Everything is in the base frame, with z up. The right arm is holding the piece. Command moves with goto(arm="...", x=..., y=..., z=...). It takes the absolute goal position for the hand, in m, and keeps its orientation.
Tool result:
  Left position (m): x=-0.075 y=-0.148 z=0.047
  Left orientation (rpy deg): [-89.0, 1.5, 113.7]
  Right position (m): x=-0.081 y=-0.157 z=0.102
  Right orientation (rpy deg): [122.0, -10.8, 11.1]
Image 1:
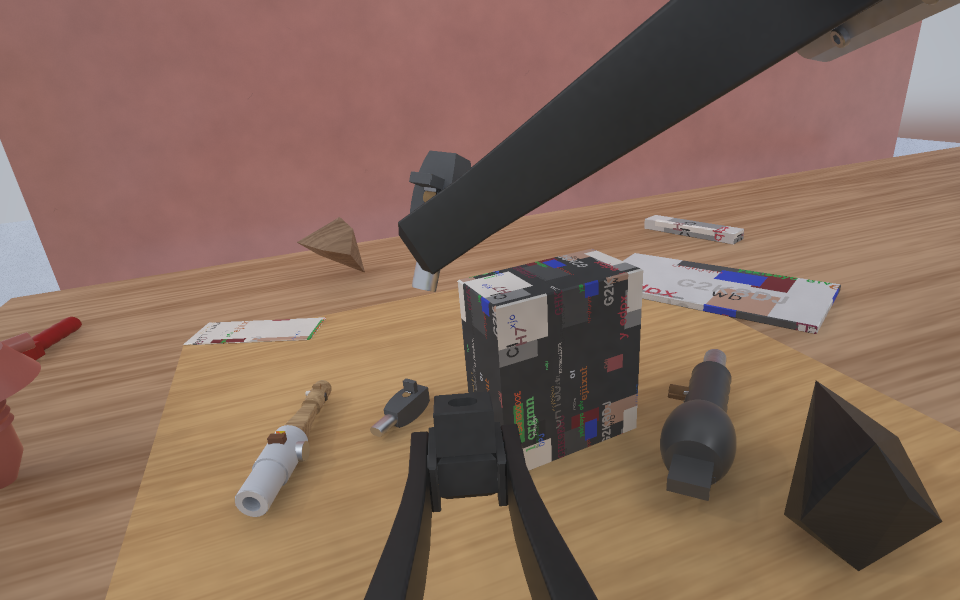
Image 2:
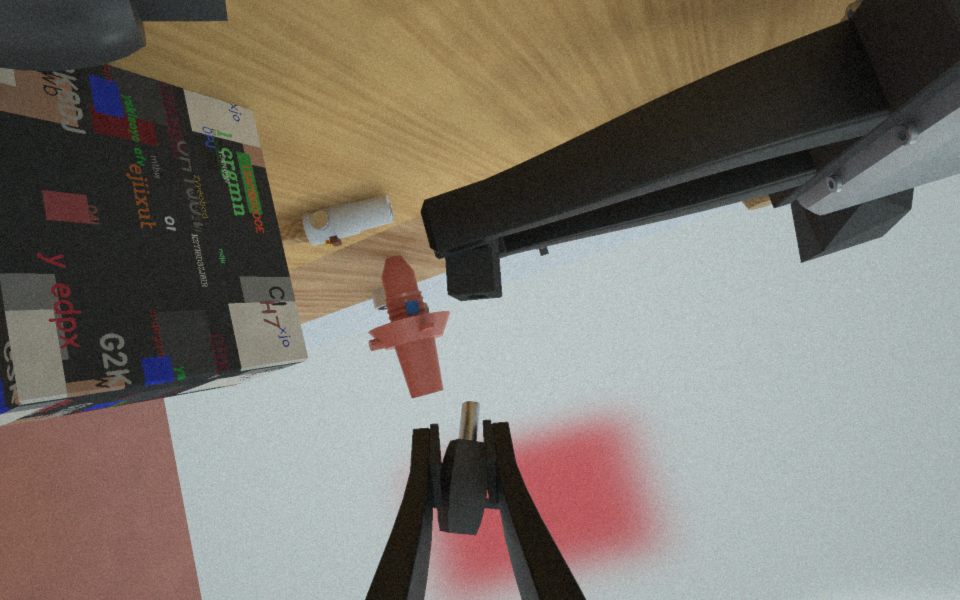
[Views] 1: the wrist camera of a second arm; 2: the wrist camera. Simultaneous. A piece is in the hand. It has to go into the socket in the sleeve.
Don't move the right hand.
goto(arm="right", x=-0.081, y=-0.157, z=0.102)
